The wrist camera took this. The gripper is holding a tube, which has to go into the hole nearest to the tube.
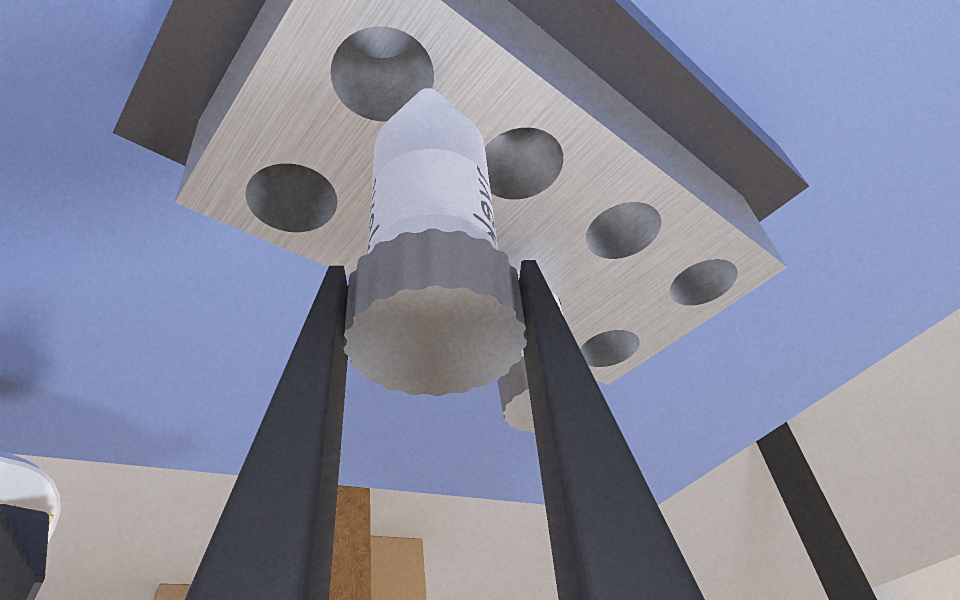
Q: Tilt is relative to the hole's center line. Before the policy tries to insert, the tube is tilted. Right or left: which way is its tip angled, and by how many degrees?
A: Right, 3 degrees
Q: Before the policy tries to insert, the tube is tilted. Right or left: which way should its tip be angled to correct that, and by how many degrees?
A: Left, 3 degrees
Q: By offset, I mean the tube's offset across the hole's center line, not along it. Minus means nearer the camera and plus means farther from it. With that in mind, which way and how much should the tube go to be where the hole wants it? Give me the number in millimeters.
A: -3.9 mm
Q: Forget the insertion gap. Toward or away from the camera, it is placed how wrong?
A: Too far away from the camera
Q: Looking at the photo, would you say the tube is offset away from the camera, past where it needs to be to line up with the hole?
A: Yes
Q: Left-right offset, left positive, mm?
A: -12.1 mm
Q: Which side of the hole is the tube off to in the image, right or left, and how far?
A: Right, 12.1 mm
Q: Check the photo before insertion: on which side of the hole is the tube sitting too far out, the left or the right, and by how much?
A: The right, 12.1 mm
